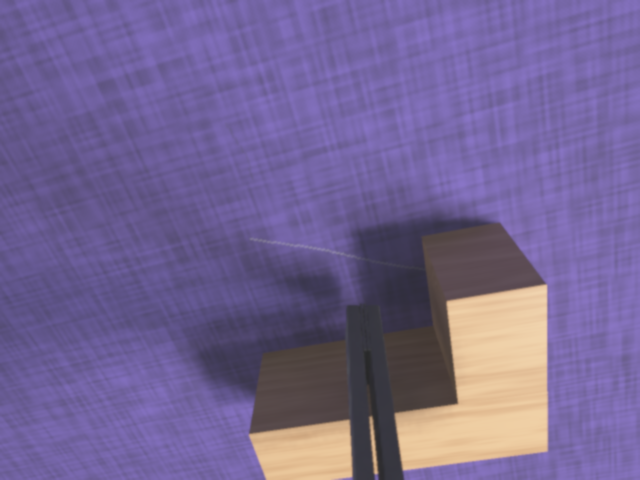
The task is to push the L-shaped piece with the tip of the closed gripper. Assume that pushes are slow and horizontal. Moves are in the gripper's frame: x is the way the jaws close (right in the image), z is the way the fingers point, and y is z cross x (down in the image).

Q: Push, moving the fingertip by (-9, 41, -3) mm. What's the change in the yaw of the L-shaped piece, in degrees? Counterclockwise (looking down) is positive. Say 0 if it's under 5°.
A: 31

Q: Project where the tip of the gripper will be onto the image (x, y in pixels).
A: (330, 424)

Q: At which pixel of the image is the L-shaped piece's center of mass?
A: (415, 373)

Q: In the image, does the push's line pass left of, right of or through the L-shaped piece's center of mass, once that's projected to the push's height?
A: Left of it

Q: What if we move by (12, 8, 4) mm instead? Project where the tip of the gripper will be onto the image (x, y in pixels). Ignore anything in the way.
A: (398, 331)

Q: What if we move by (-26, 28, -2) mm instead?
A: (276, 394)
